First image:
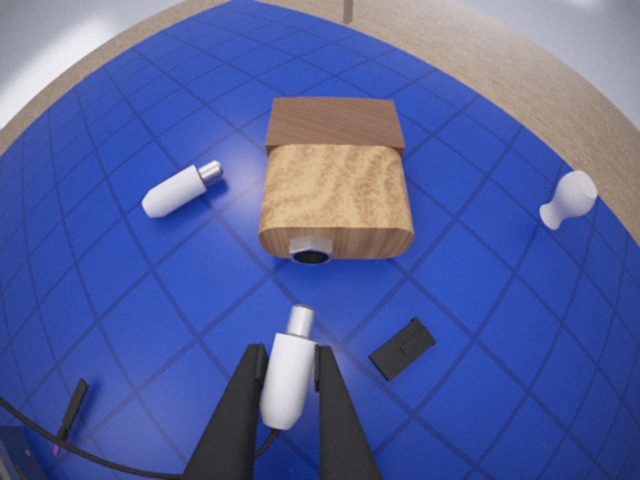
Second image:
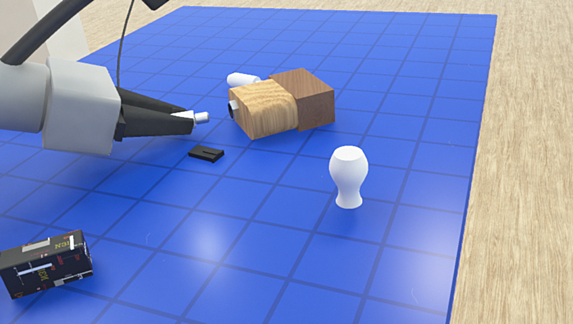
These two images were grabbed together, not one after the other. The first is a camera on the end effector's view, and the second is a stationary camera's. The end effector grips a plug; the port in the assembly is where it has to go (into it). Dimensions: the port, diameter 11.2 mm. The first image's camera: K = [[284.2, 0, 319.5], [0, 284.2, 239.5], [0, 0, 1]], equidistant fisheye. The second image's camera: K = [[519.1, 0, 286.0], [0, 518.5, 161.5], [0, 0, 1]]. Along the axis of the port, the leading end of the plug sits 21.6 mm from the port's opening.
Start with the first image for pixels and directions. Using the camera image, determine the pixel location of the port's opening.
[310, 257]
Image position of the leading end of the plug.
[304, 306]
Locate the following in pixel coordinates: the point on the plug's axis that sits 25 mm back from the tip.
[291, 364]
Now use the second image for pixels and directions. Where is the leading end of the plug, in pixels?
[208, 117]
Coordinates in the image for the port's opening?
[230, 111]
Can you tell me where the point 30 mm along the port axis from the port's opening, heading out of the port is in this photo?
[200, 118]
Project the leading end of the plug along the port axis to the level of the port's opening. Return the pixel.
[230, 111]
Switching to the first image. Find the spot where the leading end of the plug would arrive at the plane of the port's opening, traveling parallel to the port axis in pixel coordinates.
[305, 258]
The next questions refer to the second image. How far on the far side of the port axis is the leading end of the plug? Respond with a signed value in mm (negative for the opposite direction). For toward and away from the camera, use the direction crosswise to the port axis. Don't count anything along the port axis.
3
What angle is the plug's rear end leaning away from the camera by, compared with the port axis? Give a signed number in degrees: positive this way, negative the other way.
11
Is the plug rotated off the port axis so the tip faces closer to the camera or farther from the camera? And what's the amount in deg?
11° closer
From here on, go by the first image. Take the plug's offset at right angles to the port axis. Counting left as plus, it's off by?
2 mm
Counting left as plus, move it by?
-2 mm
